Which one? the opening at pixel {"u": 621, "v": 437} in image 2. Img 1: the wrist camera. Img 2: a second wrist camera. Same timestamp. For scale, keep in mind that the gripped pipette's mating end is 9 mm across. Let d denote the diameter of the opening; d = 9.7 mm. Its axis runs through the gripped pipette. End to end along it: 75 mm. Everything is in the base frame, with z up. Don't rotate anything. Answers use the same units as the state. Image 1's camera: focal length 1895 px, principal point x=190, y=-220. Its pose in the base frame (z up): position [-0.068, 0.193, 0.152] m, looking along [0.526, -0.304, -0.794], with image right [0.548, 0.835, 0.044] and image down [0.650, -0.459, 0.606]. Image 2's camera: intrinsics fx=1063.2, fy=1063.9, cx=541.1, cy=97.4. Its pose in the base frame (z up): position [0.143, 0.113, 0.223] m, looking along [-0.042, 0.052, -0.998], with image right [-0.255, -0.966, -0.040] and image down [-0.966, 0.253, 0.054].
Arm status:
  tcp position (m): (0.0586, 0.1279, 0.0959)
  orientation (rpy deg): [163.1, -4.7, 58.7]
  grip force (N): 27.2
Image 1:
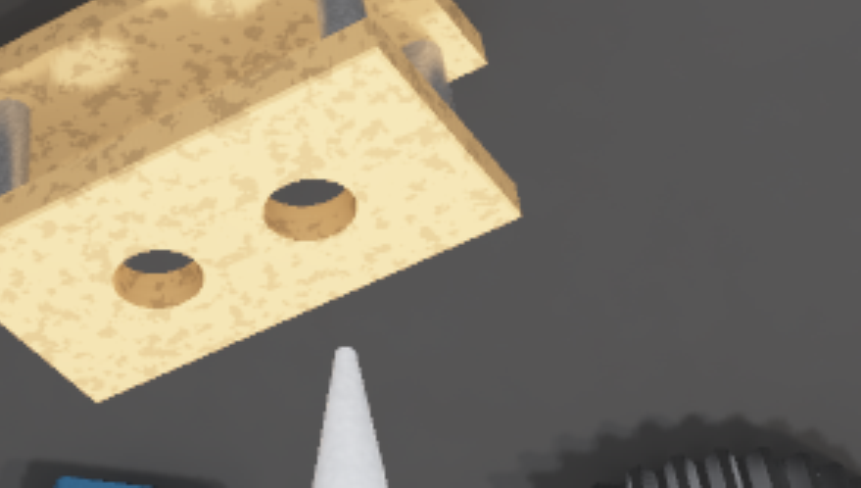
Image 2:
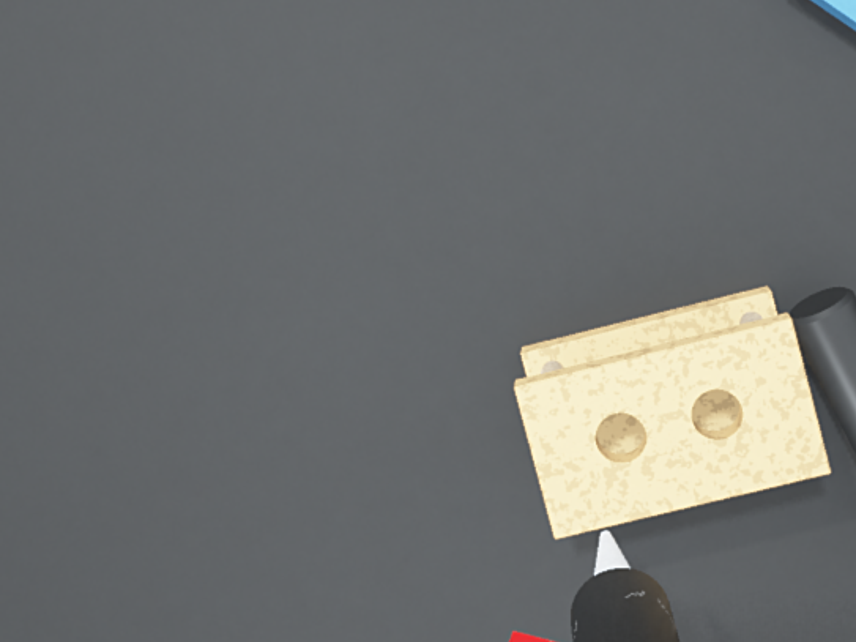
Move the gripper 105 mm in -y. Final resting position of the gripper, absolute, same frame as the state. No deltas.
(0.0586, 0.0229, 0.0959)
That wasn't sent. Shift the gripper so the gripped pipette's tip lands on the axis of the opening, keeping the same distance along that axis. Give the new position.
(0.0654, 0.1227, 0.0959)
